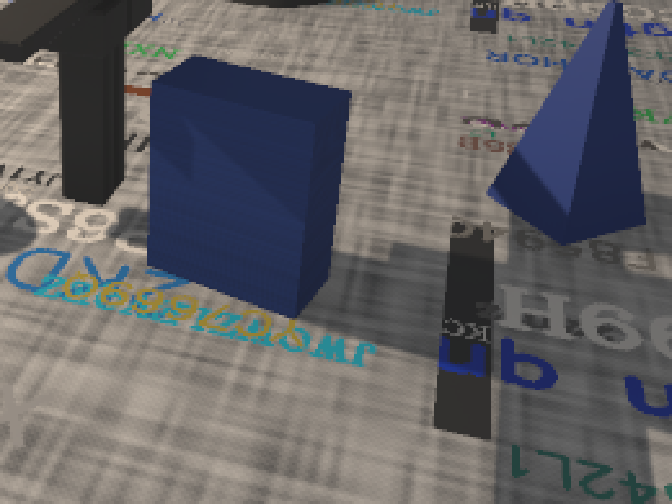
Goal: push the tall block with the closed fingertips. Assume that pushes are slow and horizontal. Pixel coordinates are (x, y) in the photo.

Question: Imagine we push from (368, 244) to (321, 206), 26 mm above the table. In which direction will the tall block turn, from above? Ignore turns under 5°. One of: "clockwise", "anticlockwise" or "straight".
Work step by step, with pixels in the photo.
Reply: In the photo, it goes mostly left.
The center of mass is at (243, 184). Projected to the push's height, it's at (241, 204).
The push's line passes above the center of mass.
Pushing left, above the center of mass, turns it counterclockwise.
Answer: anticlockwise
